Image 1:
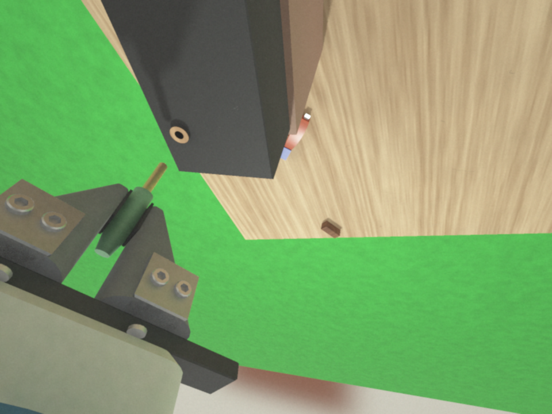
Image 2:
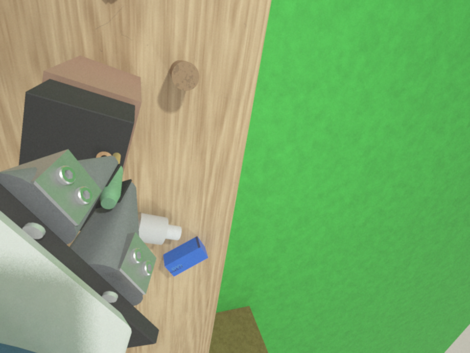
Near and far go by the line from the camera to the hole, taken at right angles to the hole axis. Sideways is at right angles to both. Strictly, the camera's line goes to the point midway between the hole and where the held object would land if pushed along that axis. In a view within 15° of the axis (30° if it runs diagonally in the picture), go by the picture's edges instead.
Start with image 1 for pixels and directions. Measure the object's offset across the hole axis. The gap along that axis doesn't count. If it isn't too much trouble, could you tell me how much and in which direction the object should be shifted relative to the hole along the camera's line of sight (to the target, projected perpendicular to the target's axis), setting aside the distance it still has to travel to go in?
10.1 mm toward the camera
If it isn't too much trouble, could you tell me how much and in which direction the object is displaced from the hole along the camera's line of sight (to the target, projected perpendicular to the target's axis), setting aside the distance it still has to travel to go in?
10.1 mm away from the camera
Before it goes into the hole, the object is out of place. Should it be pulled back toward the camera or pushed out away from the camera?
Pulled back
